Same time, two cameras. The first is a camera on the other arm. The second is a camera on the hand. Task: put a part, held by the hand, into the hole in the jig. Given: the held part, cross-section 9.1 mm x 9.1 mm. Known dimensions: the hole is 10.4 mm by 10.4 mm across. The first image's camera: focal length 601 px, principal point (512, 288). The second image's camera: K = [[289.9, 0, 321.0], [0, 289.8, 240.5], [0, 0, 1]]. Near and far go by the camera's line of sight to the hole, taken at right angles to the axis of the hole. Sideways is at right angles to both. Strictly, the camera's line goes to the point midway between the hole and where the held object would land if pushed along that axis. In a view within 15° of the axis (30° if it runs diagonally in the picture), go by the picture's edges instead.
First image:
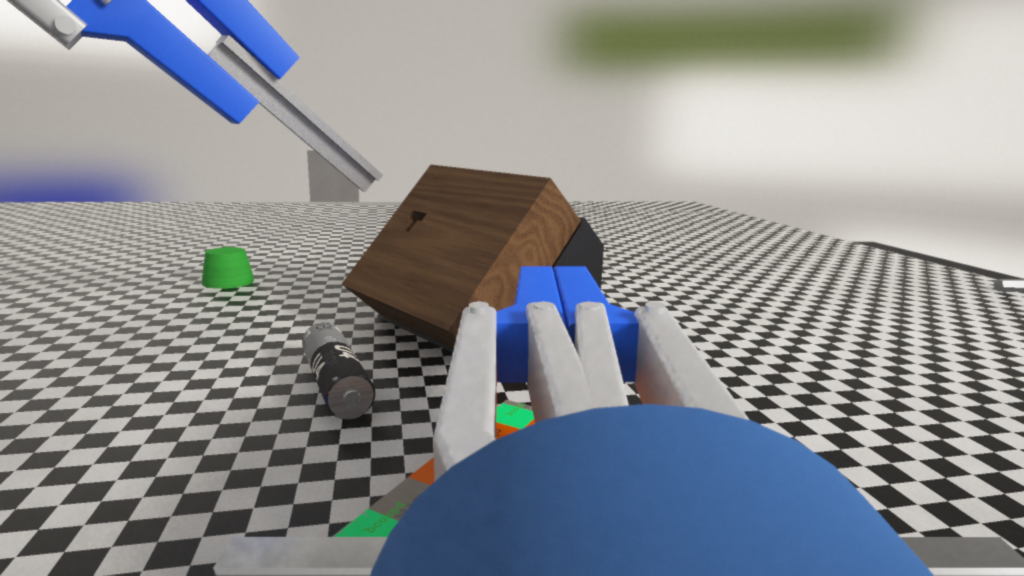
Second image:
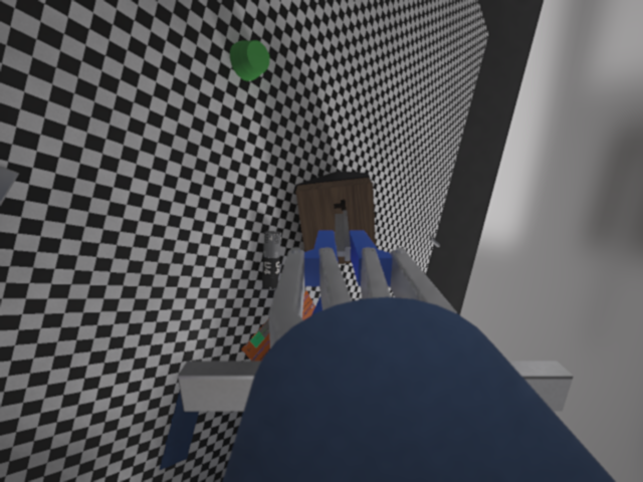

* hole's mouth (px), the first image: (412, 221)
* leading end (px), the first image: (370, 182)
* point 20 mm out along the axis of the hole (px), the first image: (381, 189)
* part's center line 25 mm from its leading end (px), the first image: (321, 138)
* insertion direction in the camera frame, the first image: [0.52, 0.55, 0.66]
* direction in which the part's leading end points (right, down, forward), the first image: [0.55, 0.50, 0.67]
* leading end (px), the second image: (340, 215)
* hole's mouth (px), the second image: (339, 205)
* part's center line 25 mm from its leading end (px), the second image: (341, 227)
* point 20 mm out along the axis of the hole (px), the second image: (341, 212)
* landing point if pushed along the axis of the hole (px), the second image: (338, 206)
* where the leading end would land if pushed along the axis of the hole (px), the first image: (412, 223)

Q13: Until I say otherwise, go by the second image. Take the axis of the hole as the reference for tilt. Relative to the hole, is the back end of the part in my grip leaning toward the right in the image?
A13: No

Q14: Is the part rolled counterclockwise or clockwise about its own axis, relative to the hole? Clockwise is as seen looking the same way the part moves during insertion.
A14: clockwise

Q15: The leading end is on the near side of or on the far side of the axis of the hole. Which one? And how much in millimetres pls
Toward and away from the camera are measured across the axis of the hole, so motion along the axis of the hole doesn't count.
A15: far side, 0.5 mm
